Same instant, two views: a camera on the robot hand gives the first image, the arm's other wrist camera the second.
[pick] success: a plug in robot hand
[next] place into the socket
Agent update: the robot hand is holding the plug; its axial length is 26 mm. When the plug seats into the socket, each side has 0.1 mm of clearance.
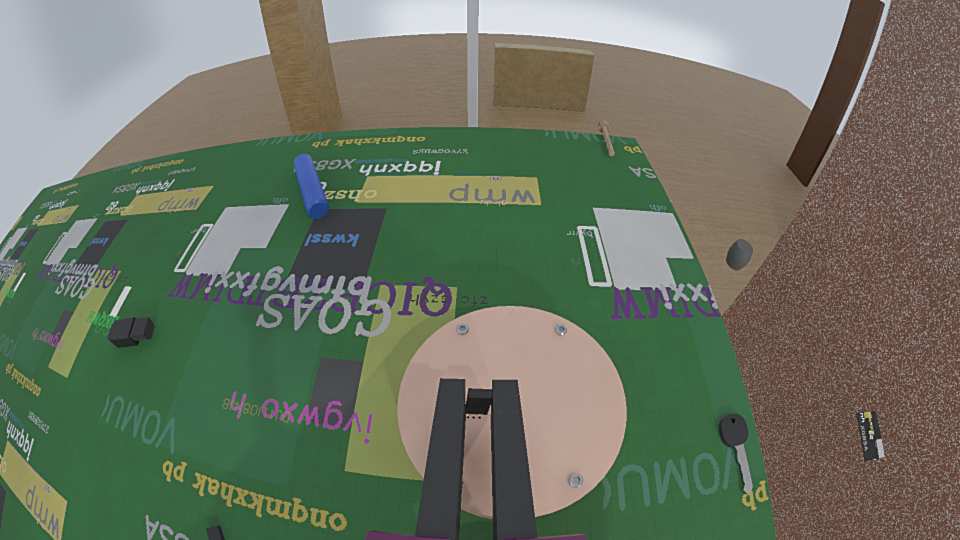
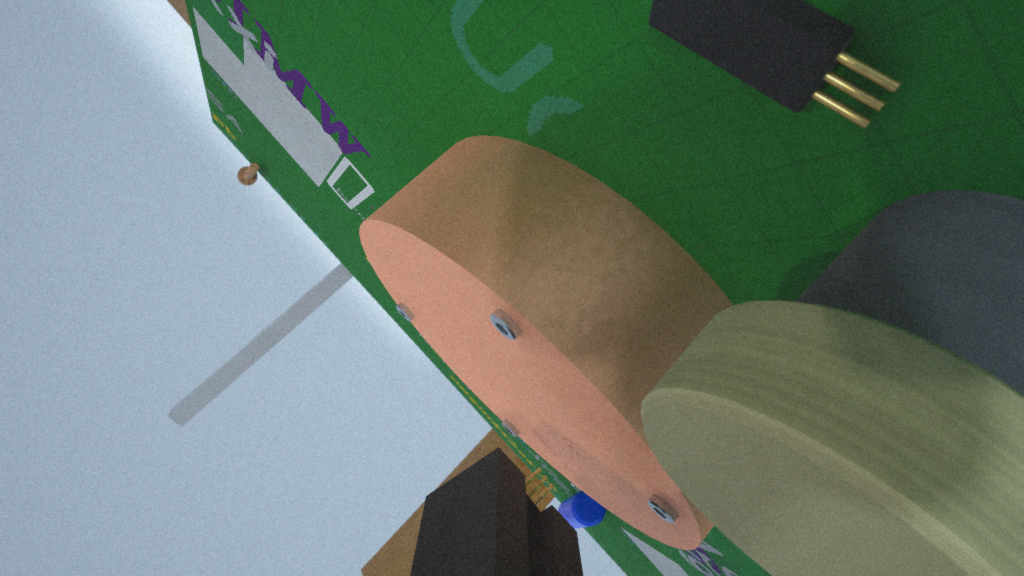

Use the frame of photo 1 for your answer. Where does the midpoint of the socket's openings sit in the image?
[473, 417]
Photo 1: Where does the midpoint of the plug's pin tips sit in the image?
[475, 415]
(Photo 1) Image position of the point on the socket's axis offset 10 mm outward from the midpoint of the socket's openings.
[473, 410]
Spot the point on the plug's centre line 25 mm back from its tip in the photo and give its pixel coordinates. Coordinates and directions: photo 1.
[480, 393]
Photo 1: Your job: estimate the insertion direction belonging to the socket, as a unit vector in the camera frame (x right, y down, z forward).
[-0.01, 0.66, 0.75]
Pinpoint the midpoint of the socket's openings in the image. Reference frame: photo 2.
[570, 446]
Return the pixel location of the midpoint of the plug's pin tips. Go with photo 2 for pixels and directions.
[546, 477]
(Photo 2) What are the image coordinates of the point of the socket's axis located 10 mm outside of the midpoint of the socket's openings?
[542, 478]
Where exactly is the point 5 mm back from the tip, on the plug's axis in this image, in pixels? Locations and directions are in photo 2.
[530, 493]
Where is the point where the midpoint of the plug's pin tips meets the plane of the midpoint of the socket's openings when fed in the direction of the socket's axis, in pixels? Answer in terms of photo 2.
[573, 446]
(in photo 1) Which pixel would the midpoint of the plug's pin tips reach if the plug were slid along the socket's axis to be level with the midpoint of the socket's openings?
[475, 421]
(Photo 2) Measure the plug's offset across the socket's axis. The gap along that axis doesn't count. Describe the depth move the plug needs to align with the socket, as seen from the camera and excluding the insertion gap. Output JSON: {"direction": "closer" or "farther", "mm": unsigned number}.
{"direction": "farther", "mm": 2.0}
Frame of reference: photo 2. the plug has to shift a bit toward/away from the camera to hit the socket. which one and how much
away, 2.0 mm
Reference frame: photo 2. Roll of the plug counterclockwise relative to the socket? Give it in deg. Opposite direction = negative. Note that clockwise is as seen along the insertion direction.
0
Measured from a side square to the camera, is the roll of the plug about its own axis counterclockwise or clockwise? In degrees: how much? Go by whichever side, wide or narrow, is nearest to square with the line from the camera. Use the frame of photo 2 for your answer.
Clockwise, 30 deg
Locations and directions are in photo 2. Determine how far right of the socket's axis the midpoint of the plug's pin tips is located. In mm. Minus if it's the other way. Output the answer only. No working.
+0.4
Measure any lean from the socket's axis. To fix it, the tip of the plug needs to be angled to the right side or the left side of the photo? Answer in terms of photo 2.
It needs to be angled to the left side.
